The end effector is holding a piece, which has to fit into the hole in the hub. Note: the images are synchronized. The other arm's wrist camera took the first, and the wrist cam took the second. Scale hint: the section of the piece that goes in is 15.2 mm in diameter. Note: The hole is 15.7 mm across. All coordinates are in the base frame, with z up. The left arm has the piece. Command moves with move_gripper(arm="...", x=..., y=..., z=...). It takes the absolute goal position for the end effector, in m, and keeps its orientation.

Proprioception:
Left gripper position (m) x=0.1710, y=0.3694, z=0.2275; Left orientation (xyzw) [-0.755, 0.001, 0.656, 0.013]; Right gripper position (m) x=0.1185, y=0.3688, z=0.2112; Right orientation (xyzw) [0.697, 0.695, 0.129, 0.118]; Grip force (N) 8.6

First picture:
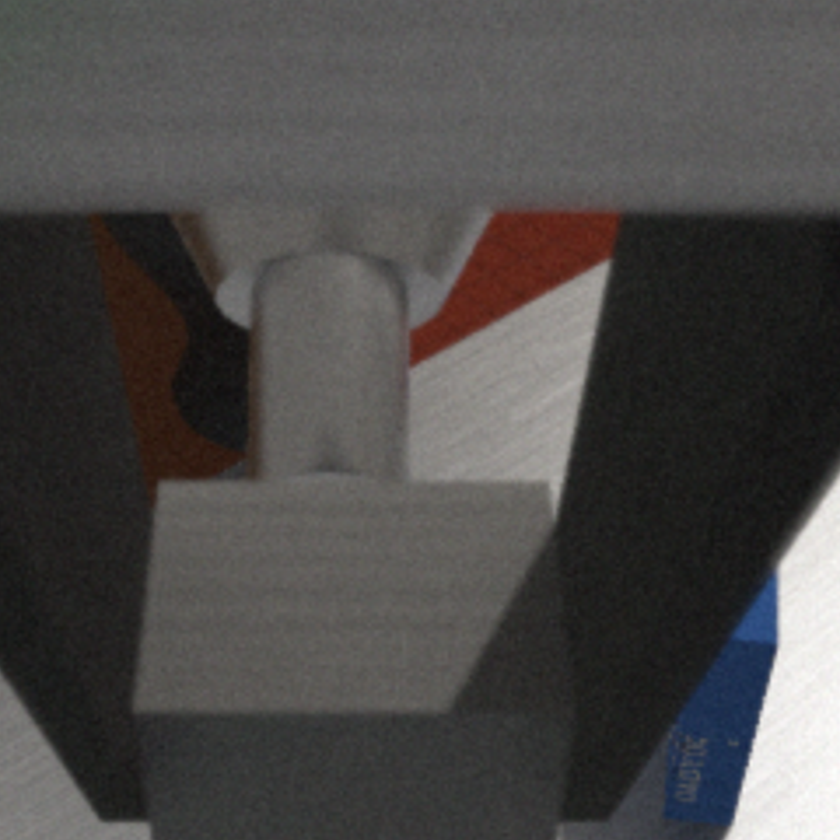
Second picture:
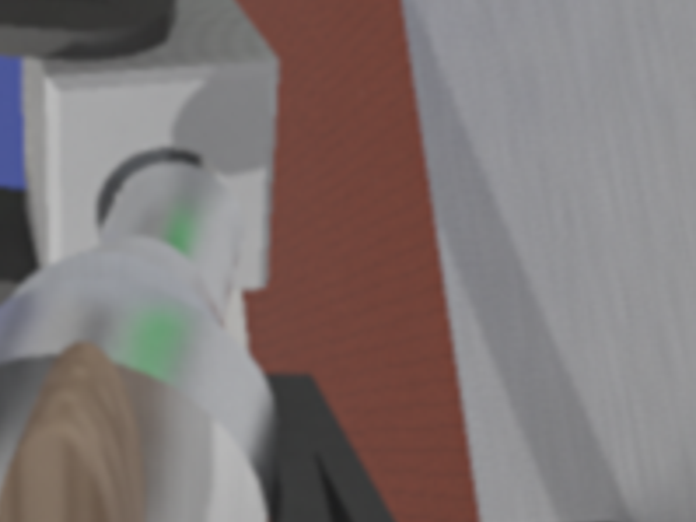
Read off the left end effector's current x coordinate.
0.1710 m
